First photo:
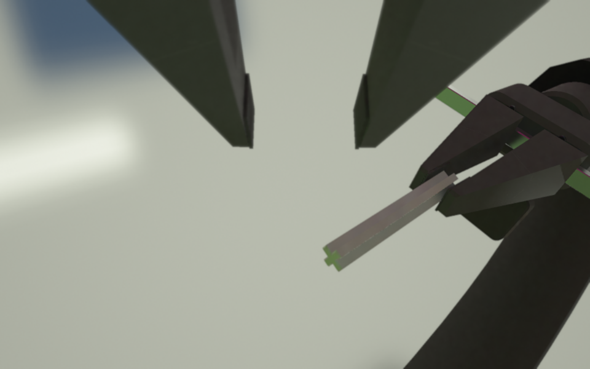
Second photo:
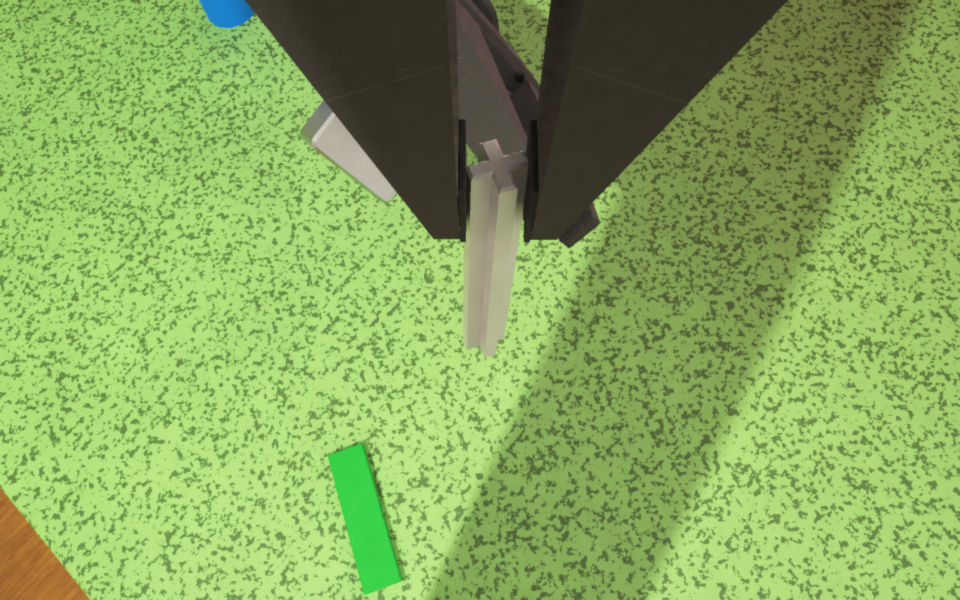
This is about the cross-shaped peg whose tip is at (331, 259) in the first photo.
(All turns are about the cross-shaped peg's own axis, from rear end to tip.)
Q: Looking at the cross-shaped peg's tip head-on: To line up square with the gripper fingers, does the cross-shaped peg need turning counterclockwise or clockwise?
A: Counterclockwise
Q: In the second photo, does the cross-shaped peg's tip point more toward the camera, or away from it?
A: Away
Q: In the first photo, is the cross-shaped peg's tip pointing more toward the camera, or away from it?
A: Toward
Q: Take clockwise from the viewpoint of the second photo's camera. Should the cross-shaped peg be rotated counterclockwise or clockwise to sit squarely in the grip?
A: Clockwise
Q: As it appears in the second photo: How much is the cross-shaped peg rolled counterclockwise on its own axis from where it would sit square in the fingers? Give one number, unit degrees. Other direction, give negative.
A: 19
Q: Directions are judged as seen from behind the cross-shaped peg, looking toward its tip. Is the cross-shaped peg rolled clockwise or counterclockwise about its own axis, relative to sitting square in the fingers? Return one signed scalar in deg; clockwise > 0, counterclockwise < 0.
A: -19
